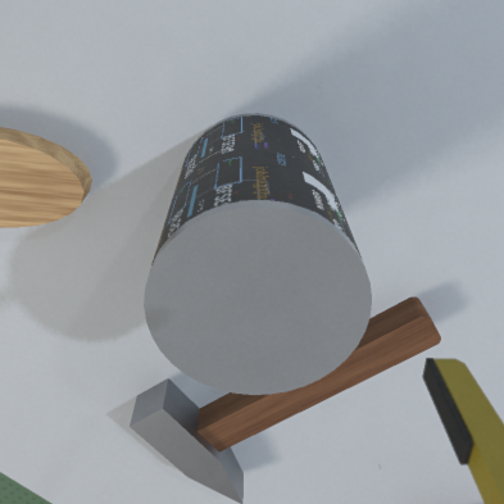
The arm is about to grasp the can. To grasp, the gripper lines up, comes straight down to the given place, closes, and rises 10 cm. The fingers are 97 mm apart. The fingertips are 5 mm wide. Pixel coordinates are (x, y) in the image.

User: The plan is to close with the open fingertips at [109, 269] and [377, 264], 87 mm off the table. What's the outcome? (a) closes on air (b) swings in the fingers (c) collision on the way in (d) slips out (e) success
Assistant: e
